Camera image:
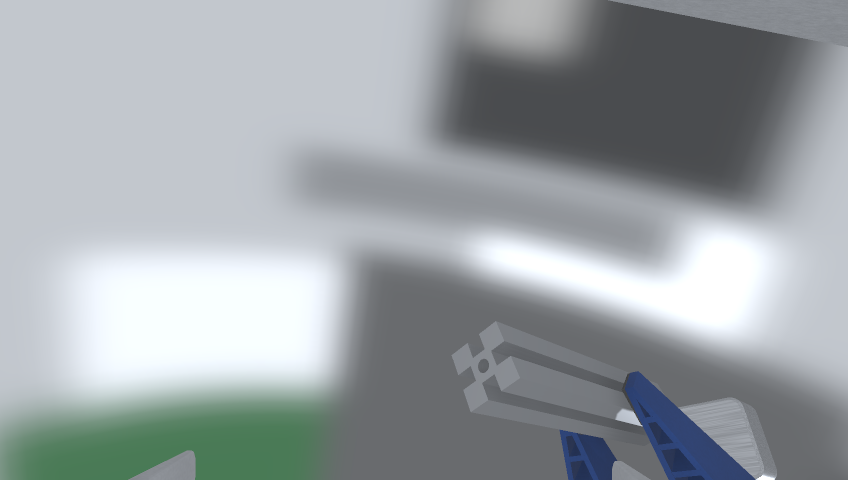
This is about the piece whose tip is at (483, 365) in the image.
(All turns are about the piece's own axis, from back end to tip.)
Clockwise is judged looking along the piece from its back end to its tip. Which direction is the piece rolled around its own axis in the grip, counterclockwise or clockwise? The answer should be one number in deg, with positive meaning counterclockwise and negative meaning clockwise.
-18
